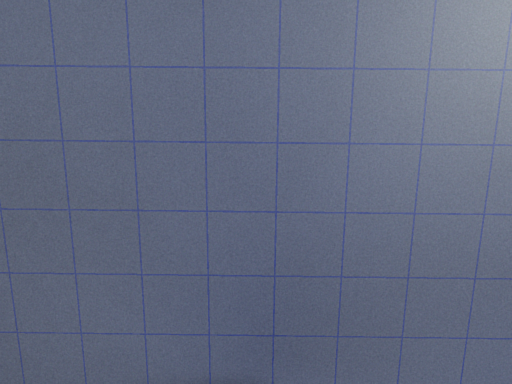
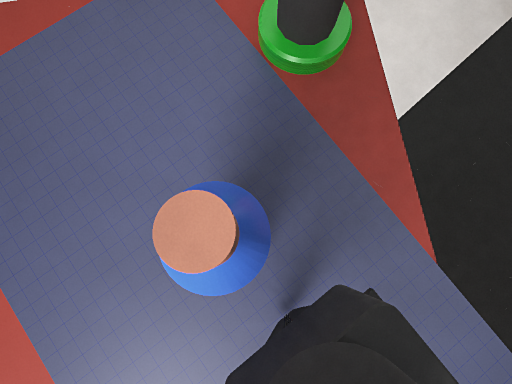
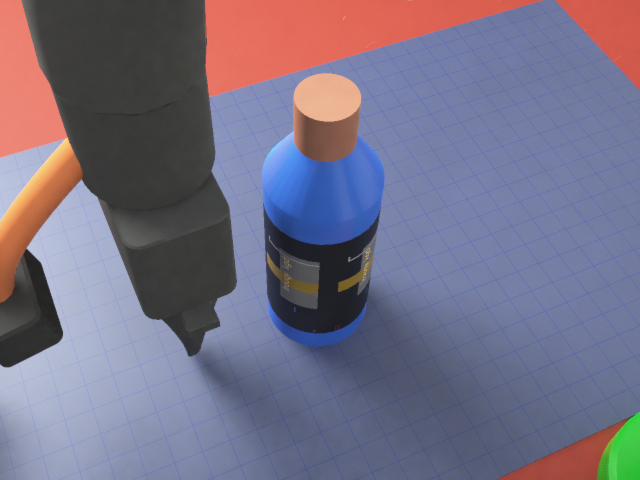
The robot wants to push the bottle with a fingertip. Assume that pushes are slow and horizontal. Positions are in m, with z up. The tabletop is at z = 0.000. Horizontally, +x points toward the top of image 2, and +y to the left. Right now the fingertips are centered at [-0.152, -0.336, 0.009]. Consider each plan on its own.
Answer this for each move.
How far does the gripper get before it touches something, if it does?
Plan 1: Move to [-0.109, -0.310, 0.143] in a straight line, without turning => All the way
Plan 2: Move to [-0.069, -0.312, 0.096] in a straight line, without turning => About 0.058 m
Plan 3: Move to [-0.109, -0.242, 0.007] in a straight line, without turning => About 0.033 m
